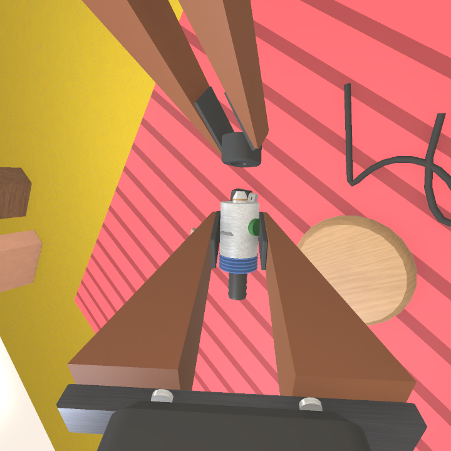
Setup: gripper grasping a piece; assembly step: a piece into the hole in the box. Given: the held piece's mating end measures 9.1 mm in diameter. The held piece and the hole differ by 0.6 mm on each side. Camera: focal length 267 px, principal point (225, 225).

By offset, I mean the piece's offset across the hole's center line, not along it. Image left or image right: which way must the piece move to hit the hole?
Image left

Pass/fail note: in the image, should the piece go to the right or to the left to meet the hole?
To the left

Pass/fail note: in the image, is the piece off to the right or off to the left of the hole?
Off to the right

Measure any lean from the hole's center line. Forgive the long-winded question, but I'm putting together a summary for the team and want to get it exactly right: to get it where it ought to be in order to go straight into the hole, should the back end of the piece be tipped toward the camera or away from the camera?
Toward

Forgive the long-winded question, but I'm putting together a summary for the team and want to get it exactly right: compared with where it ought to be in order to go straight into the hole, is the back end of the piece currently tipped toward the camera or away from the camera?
Away
